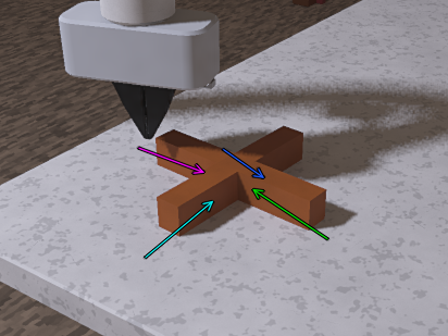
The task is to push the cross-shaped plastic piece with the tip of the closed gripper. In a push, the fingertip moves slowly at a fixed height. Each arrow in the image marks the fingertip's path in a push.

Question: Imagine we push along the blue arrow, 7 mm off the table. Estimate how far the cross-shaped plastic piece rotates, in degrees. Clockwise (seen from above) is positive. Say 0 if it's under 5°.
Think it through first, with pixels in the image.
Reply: The push goes from (223, 149) to (263, 177).
In the image, it goes mostly right.
The center of mass is at (236, 176). Projected to the push's height, it's at (236, 182).
The push's line passes above the center of mass.
Pushing right, above the center of mass, turns it clockwise.
Answer: 23
